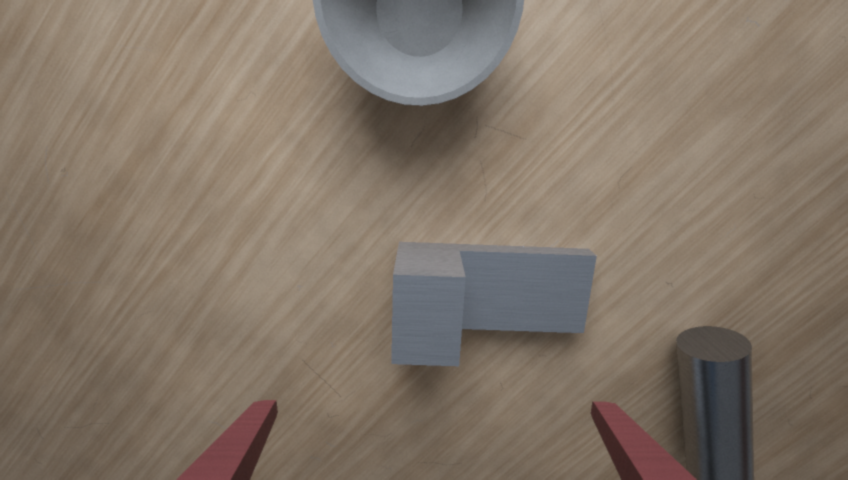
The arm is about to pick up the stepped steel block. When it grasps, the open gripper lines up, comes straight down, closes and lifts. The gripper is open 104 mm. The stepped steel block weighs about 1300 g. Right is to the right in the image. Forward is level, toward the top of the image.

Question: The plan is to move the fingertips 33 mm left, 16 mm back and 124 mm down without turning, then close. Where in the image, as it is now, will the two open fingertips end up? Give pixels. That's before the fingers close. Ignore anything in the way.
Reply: (291, 293) and (460, 294)

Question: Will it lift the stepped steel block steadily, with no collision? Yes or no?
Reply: Yes

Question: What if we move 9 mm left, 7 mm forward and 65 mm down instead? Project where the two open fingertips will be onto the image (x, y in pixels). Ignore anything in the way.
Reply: (301, 300) and (523, 301)

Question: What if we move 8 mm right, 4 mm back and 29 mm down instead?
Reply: (320, 365) and (583, 366)

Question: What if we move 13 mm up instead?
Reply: (264, 435) and (608, 436)

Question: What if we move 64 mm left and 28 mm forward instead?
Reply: (63, 329) and (397, 330)

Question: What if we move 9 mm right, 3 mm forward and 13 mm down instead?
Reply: (313, 374) and (604, 375)

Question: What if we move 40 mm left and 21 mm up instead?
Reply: (112, 453) and (476, 455)

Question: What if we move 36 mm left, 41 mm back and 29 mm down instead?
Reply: (223, 441) and (470, 442)
